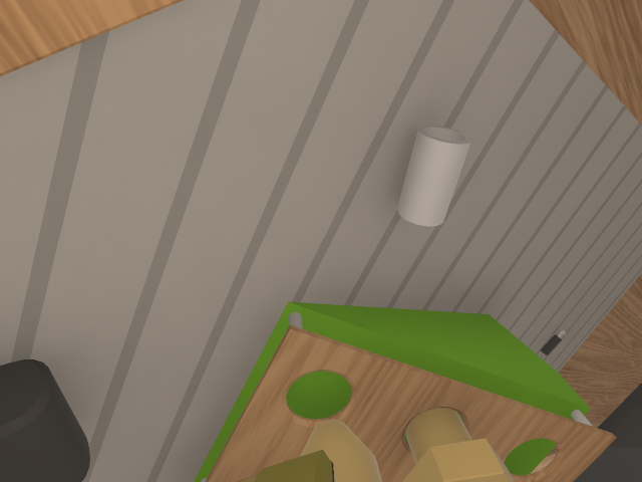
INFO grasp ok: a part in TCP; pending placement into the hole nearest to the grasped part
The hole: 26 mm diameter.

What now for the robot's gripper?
Tilt the part's back end 5° away from the camera, pivoting on its leading end. Shift the part 2.0 mm left and 9.4 mm away from the camera. Then slide it straight in.
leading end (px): [330, 433]
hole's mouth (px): [319, 399]
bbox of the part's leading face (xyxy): [312, 419, 348, 447]
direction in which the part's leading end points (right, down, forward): [-0.09, -0.33, 0.94]
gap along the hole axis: 24.2 mm
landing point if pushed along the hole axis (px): [322, 380]
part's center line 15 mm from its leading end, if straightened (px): [337, 476]
